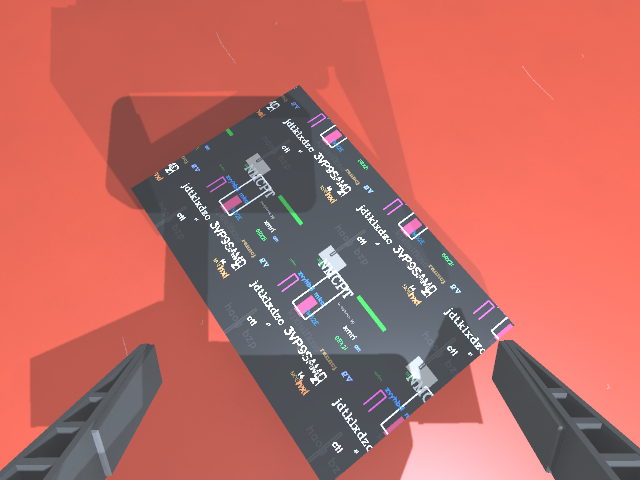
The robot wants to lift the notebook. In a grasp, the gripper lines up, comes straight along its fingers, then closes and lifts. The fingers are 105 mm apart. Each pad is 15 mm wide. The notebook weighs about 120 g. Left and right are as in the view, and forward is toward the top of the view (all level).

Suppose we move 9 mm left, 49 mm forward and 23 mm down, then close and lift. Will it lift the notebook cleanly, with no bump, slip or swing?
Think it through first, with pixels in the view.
Open fingertips: (176, 239) and (431, 236)
Their height above the table: 11 mm
Way in: a finger hits the notebook at (442, 258).
Answer: No.

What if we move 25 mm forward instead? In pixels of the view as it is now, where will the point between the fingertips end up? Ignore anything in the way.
(325, 282)

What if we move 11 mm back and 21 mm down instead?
(326, 393)

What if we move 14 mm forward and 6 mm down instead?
(325, 317)

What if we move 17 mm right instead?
(380, 361)

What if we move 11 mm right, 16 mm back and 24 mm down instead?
(357, 408)

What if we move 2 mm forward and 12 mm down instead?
(326, 354)
